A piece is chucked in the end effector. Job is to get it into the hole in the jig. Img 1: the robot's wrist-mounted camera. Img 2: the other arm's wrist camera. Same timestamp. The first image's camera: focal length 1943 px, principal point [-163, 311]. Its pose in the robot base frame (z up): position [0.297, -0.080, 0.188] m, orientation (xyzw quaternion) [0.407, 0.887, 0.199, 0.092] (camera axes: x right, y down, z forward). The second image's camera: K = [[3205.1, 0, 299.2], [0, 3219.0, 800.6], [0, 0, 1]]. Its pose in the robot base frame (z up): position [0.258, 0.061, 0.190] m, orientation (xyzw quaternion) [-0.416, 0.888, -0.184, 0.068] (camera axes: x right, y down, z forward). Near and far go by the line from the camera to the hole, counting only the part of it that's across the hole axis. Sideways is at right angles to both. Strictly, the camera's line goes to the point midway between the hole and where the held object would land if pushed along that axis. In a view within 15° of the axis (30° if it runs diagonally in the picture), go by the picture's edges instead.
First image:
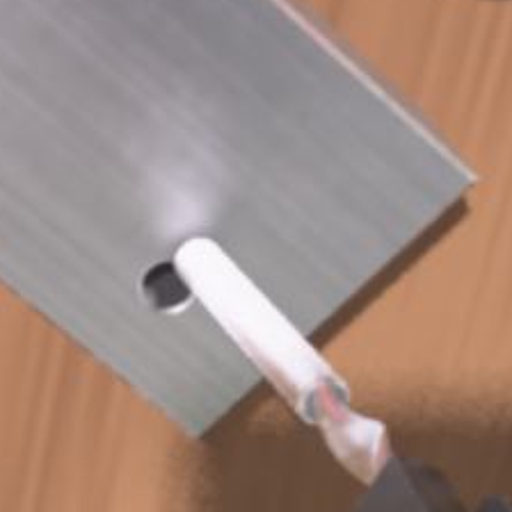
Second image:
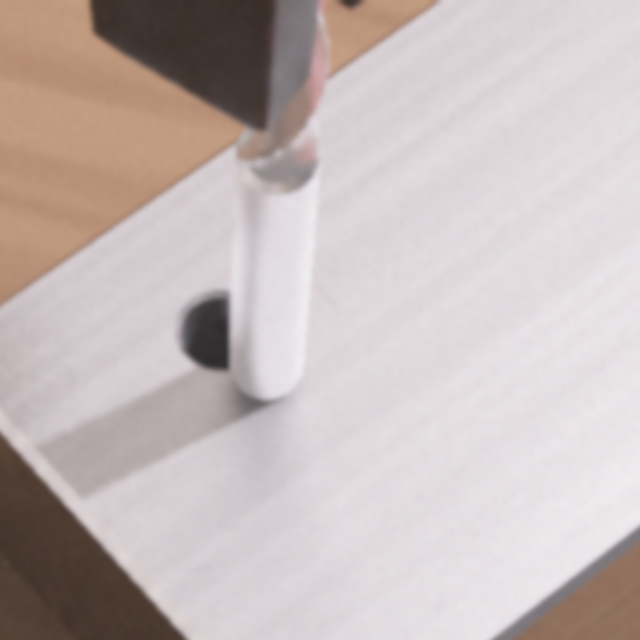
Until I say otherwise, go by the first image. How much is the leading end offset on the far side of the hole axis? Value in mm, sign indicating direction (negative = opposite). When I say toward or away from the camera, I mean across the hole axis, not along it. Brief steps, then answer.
The first image: leading end at [195, 258], hole at [168, 286]
The second image: leading end at [265, 367], hole at [221, 330]
Let g be the gap along the axis, d the offset away from the first image's camera, and s the offset to the right in the first image
s ≈ 3.4 mm
In the first image it looks -1.6 mm out along the axis: 0.44 g + 0.9 d - 0.02 s = -1.6
In the second image it looks -2.1 mm out along the axis: 0.51 g - 0.22 d - 0.83 s = -2.1
Solving: g = 0.6 mm, d = -2.0 mm
So: -2.0
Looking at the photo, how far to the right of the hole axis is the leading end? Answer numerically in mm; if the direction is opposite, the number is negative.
3.4
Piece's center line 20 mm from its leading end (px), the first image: [274, 345]
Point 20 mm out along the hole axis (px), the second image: [224, 142]
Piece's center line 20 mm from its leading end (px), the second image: [273, 237]
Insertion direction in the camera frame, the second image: [-0.03, 0.38, 0.92]
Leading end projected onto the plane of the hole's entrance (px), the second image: [265, 370]
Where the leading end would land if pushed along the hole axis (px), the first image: [195, 256]
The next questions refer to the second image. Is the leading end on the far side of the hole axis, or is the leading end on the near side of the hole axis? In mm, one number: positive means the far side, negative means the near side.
-2.7
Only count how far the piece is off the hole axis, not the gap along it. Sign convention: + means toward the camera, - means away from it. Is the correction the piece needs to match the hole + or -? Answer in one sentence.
The correction is -.
